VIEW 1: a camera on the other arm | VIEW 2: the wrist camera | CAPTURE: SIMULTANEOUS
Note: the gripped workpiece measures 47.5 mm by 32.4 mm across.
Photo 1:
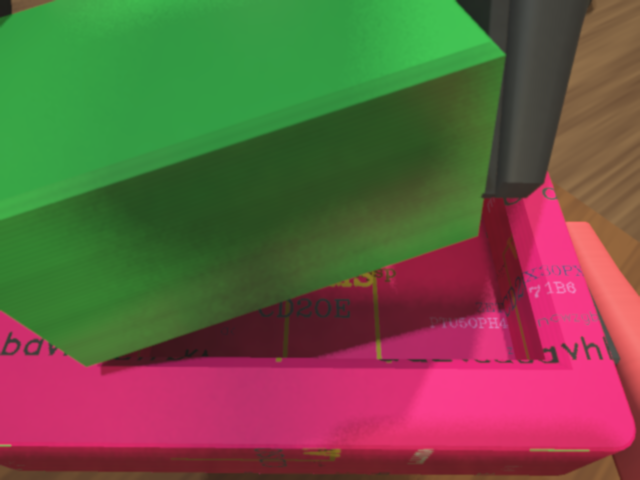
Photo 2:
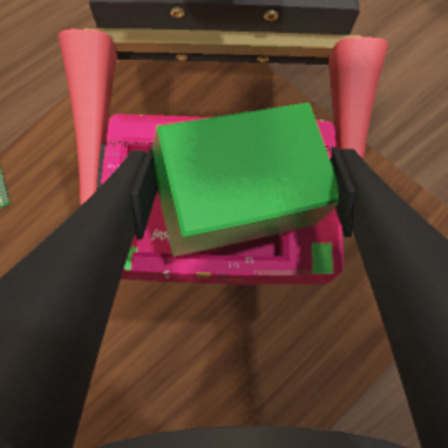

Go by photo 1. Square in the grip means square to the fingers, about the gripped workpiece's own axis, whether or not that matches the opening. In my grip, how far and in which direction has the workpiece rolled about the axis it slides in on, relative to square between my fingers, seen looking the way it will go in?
15° counterclockwise
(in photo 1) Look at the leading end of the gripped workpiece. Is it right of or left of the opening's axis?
Left
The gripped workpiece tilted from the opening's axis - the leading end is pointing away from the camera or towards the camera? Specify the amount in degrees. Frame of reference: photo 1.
Towards, 2 degrees
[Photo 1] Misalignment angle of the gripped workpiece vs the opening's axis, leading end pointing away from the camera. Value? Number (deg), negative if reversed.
-2
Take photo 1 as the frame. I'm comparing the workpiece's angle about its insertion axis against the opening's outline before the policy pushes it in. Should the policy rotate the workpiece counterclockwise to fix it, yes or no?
No.
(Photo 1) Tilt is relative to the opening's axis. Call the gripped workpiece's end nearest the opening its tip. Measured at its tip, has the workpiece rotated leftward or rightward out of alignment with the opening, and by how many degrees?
Rightward, 10°
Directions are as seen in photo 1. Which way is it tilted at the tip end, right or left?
right
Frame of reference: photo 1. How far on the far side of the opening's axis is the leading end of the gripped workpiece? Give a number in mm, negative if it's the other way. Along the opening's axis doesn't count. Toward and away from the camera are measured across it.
1
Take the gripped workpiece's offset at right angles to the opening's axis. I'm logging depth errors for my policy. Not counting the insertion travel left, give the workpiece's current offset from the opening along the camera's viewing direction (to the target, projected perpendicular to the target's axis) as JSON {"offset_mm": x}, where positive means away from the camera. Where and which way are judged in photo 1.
{"offset_mm": 1}
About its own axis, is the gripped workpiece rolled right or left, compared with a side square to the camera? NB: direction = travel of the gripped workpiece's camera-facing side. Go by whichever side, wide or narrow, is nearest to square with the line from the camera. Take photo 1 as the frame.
Left
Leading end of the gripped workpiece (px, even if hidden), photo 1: (259, 205)
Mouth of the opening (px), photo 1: (333, 226)
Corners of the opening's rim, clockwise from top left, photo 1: (173, 133), (492, 135), (551, 354), (117, 350)
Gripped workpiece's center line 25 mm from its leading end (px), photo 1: (188, 40)
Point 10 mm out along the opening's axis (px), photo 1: (334, 180)
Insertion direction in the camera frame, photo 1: [0.00, 0.57, 0.82]
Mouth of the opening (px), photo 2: (201, 197)
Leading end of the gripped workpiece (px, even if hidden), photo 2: (233, 193)
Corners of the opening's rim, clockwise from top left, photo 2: (127, 141), (281, 147), (283, 254), (116, 249)
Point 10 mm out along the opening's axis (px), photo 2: (201, 186)
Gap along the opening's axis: 5 mm
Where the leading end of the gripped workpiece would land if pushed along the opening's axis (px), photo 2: (232, 198)
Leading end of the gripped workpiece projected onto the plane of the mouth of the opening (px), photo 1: (262, 225)
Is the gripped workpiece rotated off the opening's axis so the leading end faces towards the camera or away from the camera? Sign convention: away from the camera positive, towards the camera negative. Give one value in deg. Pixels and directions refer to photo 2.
1
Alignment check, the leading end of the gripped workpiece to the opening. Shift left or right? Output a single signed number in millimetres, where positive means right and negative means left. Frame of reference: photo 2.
-10
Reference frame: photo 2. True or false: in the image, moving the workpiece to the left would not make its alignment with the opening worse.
True
